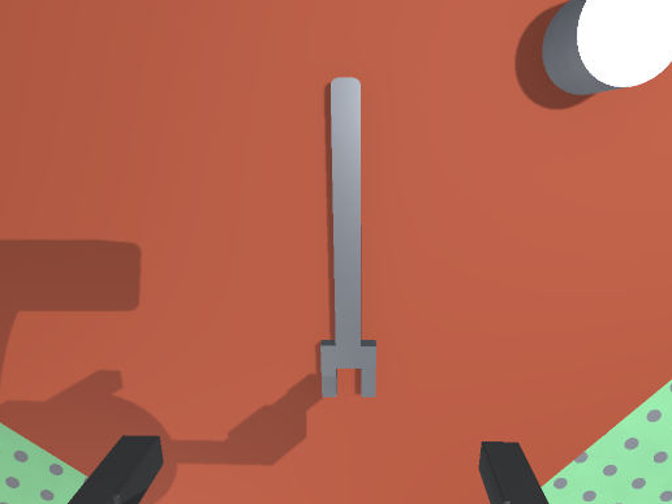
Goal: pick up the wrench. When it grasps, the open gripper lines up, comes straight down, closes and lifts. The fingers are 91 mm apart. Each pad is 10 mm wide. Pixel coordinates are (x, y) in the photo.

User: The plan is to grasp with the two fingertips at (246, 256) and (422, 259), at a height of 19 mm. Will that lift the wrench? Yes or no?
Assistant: No
